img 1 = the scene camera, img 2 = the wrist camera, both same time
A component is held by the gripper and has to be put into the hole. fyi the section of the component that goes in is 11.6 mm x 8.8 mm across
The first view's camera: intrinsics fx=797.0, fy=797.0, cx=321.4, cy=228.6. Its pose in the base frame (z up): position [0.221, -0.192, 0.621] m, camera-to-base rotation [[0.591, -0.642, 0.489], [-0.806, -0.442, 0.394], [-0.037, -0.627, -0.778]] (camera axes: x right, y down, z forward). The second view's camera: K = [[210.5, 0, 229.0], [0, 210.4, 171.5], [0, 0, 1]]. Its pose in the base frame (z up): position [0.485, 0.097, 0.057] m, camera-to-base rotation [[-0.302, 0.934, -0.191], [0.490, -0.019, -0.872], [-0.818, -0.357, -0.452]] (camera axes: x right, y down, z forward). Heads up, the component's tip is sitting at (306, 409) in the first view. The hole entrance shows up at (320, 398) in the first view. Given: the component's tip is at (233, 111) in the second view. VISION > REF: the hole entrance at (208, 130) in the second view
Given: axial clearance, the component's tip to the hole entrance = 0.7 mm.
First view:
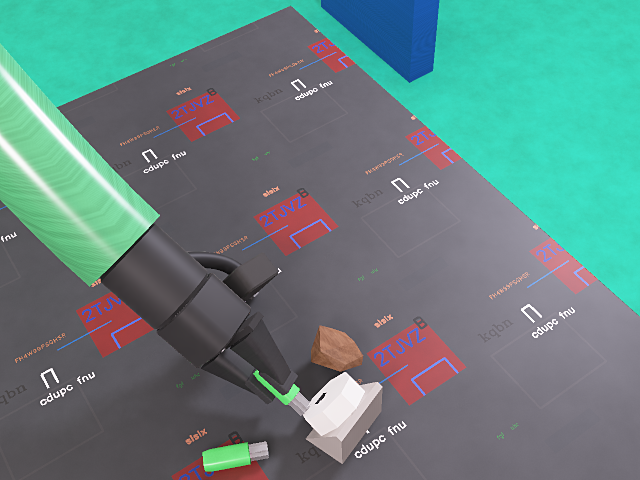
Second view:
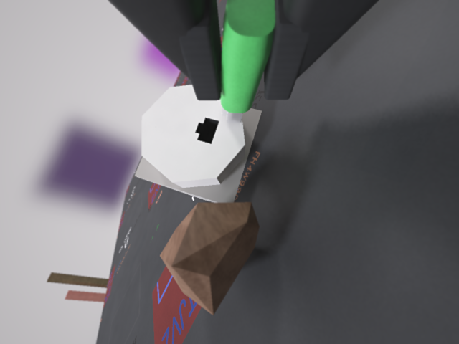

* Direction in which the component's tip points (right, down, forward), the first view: [0.74, 0.68, 0.01]
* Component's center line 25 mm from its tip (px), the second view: (239, 79)
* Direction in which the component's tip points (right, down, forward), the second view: [-0.06, 0.18, 0.98]
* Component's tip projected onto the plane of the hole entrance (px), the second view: (233, 112)
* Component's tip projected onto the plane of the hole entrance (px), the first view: (307, 410)
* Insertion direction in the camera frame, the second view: [0.07, 0.22, 0.97]

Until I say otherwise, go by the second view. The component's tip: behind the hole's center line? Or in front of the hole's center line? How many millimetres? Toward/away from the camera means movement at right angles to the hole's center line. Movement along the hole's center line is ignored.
6.2 mm behind

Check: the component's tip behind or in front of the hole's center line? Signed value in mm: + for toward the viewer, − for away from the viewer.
-6.2

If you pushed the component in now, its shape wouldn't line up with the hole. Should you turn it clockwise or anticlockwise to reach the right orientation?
Turn it clockwise.

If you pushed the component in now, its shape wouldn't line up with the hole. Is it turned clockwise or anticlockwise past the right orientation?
It's turned anticlockwise past it.

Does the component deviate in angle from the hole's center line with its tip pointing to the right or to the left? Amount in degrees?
7 deg left

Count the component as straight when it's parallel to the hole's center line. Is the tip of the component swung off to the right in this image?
No.
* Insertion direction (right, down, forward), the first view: [0.68, 0.72, 0.12]
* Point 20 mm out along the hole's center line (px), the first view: (303, 381)

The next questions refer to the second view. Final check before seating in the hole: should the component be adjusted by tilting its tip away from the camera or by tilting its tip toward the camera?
It should be adjusted by tilting its tip 4° toward the camera.

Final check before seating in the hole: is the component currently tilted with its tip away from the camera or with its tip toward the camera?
It is tilted with its tip 4° away from the camera.
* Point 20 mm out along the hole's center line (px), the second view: (199, 109)
